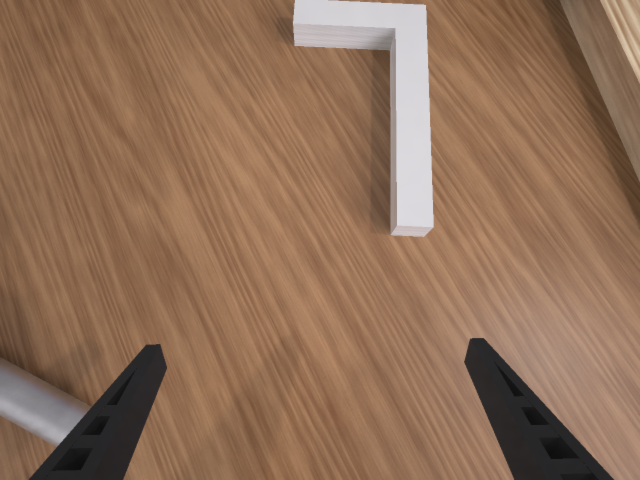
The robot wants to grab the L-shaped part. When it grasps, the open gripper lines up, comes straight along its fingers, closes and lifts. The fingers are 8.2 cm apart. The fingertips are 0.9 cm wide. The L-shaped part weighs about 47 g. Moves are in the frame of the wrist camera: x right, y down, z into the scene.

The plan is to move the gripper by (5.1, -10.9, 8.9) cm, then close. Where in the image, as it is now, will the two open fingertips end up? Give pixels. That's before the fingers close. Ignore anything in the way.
(337, 84) and (499, 83)

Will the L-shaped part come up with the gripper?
No

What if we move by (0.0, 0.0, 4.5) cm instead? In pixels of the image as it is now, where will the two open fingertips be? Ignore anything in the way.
(211, 320) and (422, 316)

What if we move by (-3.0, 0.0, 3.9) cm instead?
(127, 324) and (347, 320)

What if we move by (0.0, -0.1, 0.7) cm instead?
(174, 344) and (457, 338)
